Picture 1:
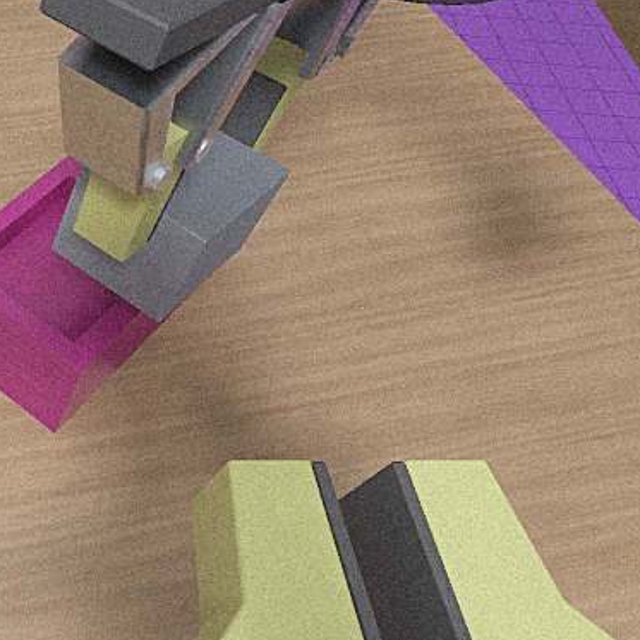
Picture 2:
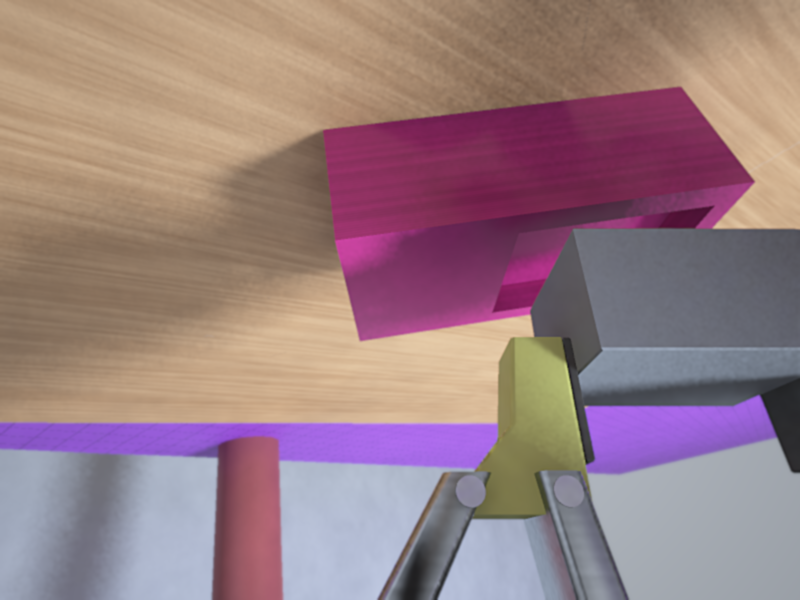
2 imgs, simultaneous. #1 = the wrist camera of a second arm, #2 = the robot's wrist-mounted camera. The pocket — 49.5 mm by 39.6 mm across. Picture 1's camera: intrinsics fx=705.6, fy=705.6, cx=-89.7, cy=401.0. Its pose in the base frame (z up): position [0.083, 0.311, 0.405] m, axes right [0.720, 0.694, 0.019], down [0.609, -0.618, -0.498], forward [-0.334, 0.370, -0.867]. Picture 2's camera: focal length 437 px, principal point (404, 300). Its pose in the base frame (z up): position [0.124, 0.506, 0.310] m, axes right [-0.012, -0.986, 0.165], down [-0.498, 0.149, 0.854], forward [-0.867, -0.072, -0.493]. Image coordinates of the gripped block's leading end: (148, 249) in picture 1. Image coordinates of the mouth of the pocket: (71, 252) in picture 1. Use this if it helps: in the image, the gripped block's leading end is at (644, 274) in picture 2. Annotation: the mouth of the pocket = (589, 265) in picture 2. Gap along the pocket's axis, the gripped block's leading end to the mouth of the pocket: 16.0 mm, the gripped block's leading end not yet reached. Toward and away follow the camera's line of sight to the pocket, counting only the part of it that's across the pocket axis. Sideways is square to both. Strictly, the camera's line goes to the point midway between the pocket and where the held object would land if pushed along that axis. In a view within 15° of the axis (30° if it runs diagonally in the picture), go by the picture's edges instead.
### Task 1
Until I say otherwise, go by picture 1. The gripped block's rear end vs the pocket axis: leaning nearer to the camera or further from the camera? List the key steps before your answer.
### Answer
If it were straight, the gripped block would be seen about 46° from end-on
It's seen about 55° from end-on
Its rear end leans 55 - 46 = 9° further from the camera, so its leading end points nearer to the camera
Answer: Further

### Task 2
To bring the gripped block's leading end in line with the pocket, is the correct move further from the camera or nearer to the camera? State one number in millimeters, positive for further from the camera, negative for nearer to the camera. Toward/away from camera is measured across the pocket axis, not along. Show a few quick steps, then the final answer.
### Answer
Picture 1: leading end at (148, 249), pocket at (71, 252)
Picture 2: leading end at (644, 274), pocket at (589, 265)
Let g be the gap along the axis, d the offset away from picture 1's camera, and s the offset to the right in picture 1
s ≈ 19.0 mm
In picture 1 it looks 5.8 mm out along the axis: 0.69 g + 0.72 d - 0.05 s = 5.8
In picture 2 it looks 6.4 mm out along the axis: 0.89 g - 0.08 d - 0.44 s = 6.4
Solving: g = 16.0 mm, d = -6.0 mm
Answer: 6.0
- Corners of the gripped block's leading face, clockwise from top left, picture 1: (50, 249), (139, 187), (240, 249), (158, 323)
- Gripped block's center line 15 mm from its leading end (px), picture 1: (172, 202)
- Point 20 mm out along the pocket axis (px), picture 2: (618, 329)
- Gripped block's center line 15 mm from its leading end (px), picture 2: (664, 336)
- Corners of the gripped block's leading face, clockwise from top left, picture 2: (572, 227), (798, 227), (697, 309), (529, 309)
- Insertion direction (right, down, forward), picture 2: [-0.17, -0.85, 0.49]
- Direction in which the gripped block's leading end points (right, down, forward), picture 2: [0.00, -0.87, 0.49]
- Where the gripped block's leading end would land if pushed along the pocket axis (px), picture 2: (615, 219)
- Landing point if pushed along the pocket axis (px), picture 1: (130, 288)

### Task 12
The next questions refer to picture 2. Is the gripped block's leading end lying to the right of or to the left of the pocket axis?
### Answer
Right

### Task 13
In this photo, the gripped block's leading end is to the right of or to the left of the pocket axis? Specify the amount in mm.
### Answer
Right, 10.1 mm
